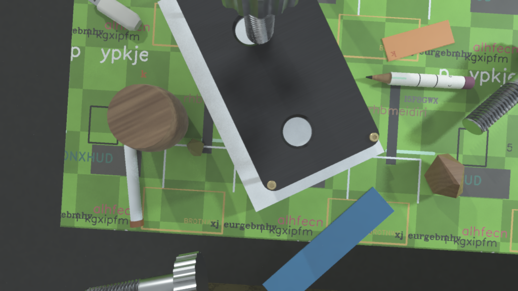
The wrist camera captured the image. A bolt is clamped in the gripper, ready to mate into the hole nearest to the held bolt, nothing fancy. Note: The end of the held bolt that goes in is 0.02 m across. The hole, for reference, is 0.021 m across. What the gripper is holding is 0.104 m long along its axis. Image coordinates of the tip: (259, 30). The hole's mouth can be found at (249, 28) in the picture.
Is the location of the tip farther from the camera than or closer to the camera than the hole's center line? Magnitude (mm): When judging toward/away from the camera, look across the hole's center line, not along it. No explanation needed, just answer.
closer, 2.4 mm

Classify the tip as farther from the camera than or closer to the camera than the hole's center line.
closer

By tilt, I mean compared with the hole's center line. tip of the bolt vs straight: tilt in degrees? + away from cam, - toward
+1.6°

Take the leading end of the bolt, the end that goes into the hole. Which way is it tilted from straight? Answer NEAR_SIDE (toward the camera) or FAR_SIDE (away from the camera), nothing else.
FAR_SIDE

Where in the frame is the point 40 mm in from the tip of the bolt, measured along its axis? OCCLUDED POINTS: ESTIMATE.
(259, 7)

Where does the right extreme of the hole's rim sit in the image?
(264, 28)

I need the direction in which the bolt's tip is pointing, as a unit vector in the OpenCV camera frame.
[0.00, -0.03, 1.00]

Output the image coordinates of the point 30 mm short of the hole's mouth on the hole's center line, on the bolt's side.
(248, 10)

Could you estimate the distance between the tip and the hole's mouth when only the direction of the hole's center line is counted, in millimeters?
1.6 mm

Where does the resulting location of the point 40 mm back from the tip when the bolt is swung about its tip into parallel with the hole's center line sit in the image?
(259, 5)

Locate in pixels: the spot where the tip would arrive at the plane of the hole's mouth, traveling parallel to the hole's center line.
(259, 31)
